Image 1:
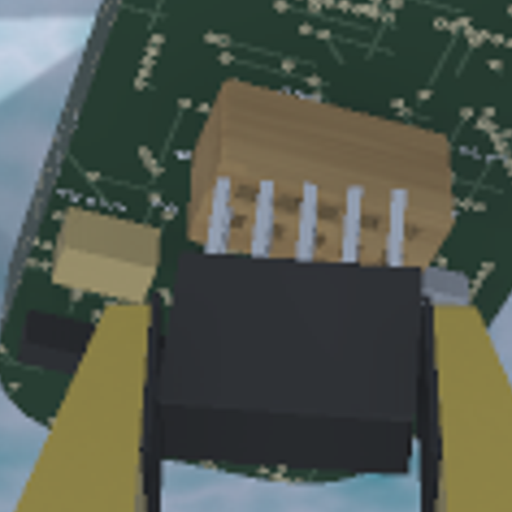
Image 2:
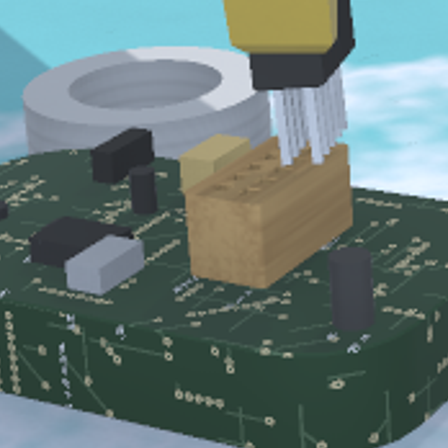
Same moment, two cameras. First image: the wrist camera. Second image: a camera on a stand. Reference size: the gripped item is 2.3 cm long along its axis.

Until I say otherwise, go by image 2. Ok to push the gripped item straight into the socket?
No. Tilt the gripped item's tail end 3.2° to the right and 5.8° nearer to the camera, pivoting on its tip. Roll it 19.0° clockwise, as seen from its tail end. Shift the gripped item 5.6 mm to the left. Then push it straight in.
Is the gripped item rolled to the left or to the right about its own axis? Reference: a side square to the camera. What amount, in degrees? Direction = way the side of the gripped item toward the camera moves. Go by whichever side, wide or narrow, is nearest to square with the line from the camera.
left, 13.4°
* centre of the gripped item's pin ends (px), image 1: (311, 202)
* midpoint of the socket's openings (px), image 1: (320, 228)
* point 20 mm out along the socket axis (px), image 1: (322, 415)
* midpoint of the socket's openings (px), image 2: (268, 168)
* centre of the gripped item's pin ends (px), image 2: (315, 146)
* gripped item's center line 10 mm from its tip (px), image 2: (305, 60)
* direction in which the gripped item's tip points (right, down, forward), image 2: [0.13, 0.97, 0.19]
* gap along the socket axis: 2.4 mm
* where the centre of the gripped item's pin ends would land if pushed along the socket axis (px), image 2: (317, 165)
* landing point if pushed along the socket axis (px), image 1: (310, 181)
